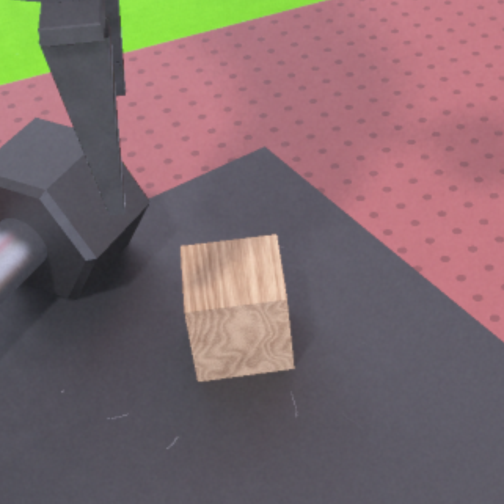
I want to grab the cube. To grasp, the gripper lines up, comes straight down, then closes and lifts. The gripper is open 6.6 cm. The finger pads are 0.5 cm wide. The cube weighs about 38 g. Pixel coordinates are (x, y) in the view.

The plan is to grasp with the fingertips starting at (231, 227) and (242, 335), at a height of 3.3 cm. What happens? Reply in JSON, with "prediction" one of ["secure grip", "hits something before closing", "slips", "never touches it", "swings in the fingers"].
{"prediction": "secure grip"}
